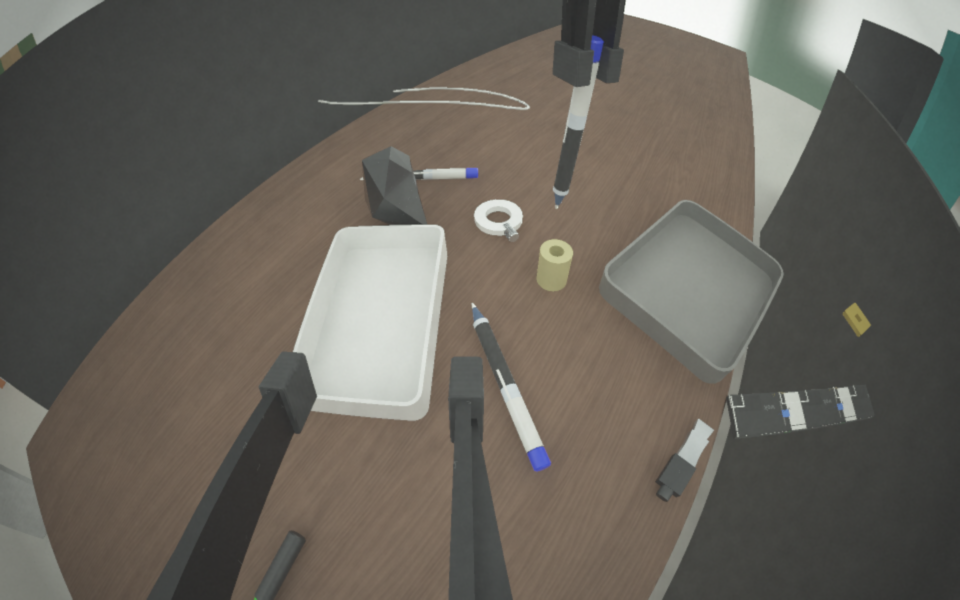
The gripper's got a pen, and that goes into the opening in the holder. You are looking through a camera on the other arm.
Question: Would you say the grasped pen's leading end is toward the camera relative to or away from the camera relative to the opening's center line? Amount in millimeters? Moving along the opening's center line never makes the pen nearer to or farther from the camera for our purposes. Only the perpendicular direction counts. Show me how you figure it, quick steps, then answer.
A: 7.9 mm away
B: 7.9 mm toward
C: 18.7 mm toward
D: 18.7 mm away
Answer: Bottom at (556,208), opening at (556,251)
Gap along the axis ≈ 24.6 mm
Pushed straight in, it lands at (552,233)
Its miss has a component of 17.2 px away from the camera
Scale that way ≈ 0.92 px/mm
Offset = 17.2 / 0.92 = 18.7 mm
So: D
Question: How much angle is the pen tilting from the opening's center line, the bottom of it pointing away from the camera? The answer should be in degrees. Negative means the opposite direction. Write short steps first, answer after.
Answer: Bottom at (556,208)
50 mm back along its center line: (569,153)
If it were straight, that would be at (564,149)
The difference has a component of 3.1 px toward the camera
At about 0.77 px/mm, that's 3.1 / 0.77 = 4.0 mm
Its top leans asin(4.0 / 50) = 5° that way, so its bottom points away from the camera
So: 5
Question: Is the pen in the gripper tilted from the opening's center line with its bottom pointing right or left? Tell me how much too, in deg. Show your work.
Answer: Bottom at (556,208)
50 mm back along its center line: (569,153)
If it were straight, that would be at (564,149)
The difference has a component of 5.5 px right
At about 1.57 px/mm, that's 5.5 / 1.57 = 3.5 mm
Its top leans asin(3.5 / 50) = 4° that way, so its bottom points left
So: Left, 4°
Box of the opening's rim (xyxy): [548, 245, 564, 256]
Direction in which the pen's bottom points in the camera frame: [-0.02, 0.52, 0.85]
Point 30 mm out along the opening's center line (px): (561,220)
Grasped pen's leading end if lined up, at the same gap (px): (560,226)
